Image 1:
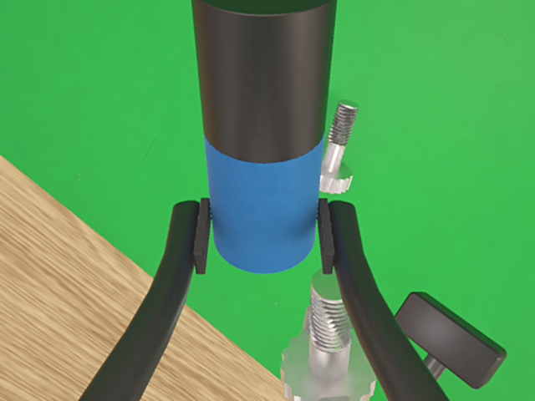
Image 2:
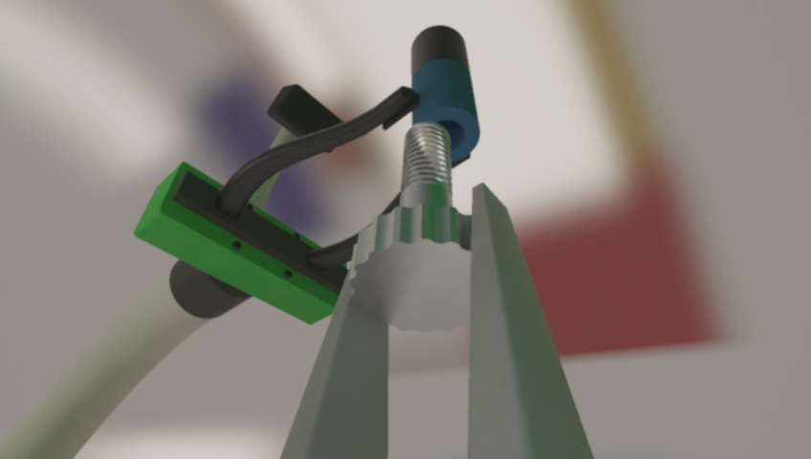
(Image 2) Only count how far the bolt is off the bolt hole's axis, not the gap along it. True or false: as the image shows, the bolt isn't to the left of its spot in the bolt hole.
False

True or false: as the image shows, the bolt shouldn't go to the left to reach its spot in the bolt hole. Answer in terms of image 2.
True

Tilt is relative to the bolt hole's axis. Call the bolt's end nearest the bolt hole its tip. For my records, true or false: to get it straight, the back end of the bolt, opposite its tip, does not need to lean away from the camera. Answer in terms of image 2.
False

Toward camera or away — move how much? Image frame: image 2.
23.5 mm away from the camera.

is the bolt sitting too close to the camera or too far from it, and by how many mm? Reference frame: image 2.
too close to the camera, 23.5 mm

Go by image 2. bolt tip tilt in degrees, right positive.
2

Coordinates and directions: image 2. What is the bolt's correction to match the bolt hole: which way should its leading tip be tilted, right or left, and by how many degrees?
Left, 2 degrees

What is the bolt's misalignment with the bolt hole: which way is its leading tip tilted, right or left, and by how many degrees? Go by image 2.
Right, 2 degrees
